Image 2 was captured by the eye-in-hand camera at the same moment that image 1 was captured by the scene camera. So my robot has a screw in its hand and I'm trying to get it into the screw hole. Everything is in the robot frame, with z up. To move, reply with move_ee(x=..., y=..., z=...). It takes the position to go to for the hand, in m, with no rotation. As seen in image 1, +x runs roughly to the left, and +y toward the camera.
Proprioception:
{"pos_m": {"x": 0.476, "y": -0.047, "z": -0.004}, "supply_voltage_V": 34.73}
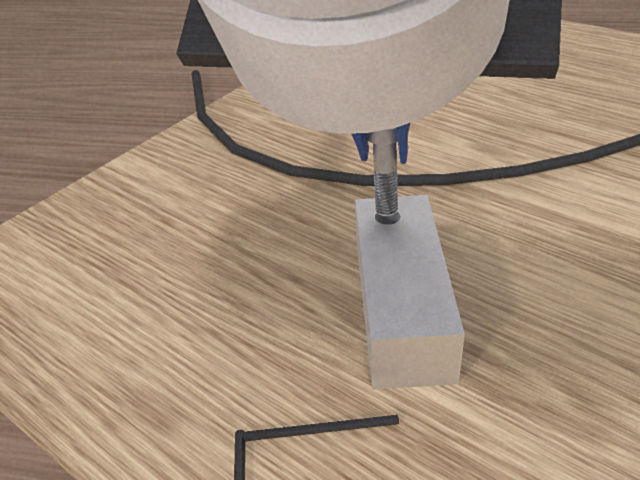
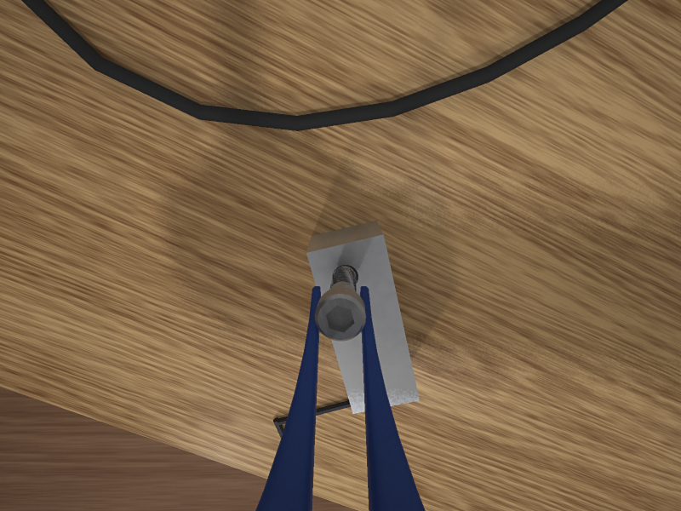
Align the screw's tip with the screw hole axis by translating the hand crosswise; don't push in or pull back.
move_ee(x=0.476, y=-0.046, z=-0.004)
